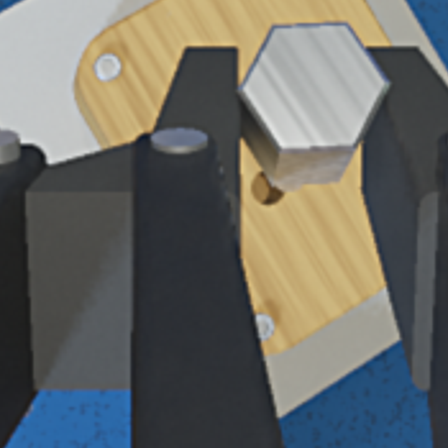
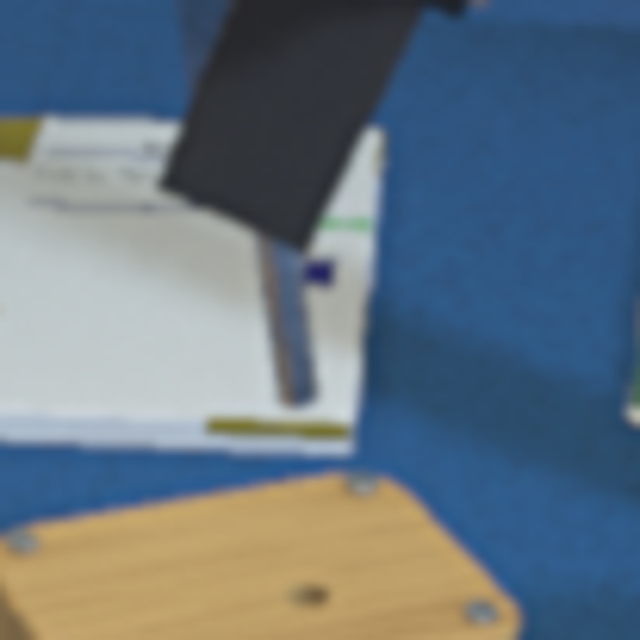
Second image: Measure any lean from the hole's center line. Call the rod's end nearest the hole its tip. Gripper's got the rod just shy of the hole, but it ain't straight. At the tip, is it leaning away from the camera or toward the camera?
Away
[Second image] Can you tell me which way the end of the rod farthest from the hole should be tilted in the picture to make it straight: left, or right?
Right
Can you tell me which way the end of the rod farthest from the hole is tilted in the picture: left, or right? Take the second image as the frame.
Left
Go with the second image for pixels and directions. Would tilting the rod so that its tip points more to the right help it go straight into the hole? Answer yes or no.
no
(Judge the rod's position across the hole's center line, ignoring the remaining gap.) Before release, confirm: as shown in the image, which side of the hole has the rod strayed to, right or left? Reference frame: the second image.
Left
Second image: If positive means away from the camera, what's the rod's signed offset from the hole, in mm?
-1.8 mm
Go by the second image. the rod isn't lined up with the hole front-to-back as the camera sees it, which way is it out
forward, toward the camera
